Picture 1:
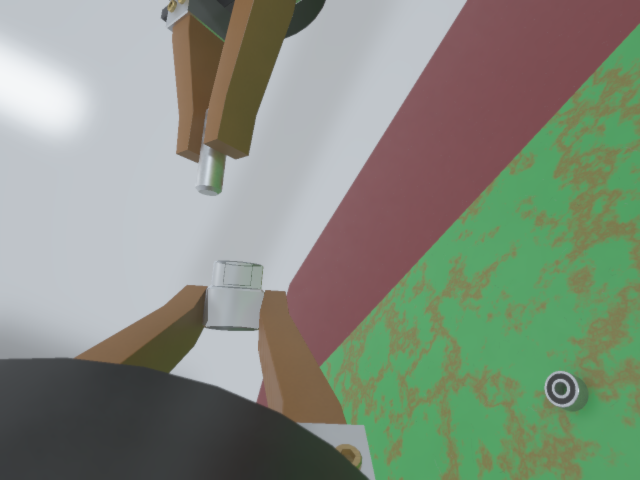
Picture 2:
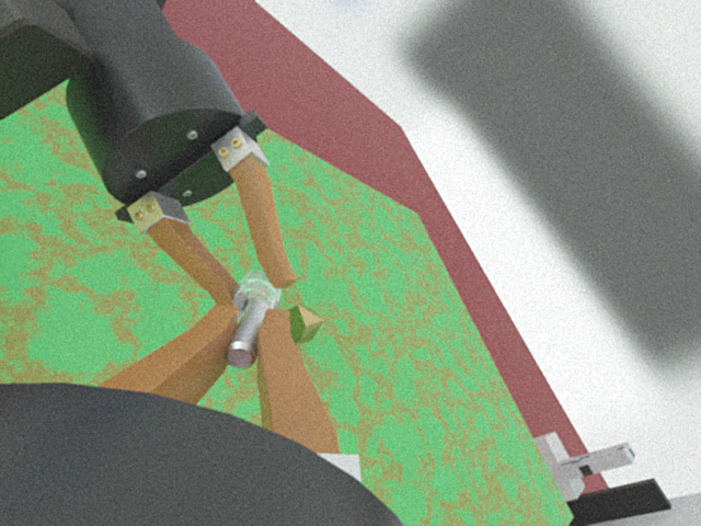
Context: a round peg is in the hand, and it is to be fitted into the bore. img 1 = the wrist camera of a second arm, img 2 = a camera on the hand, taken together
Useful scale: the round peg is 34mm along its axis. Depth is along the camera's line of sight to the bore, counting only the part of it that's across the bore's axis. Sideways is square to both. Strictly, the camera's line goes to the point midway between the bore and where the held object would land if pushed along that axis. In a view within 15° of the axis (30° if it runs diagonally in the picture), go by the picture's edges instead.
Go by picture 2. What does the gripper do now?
Shift the round peg 3.1 mm left and 14.0 mm away from the camera. Then slide it straight in.
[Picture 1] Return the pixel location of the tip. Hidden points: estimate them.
(208, 193)
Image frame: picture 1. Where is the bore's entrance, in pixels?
(239, 263)
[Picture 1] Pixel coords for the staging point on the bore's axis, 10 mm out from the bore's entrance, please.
(241, 238)
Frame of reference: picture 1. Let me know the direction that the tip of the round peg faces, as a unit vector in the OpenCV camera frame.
[-0.06, 0.98, -0.19]
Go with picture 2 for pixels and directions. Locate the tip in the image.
(259, 309)
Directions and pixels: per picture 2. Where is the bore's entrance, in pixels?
(252, 307)
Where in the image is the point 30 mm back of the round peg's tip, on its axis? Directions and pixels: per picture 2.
(242, 350)
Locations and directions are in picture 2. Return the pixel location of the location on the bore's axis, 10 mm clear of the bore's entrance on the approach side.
(247, 317)
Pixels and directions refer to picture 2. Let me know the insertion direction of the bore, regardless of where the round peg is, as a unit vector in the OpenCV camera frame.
[-0.06, -0.31, 0.95]
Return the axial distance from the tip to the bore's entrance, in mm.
25.6 mm
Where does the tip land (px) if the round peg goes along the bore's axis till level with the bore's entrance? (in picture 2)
(269, 284)
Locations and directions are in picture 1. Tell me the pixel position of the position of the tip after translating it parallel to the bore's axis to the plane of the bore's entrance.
(199, 259)
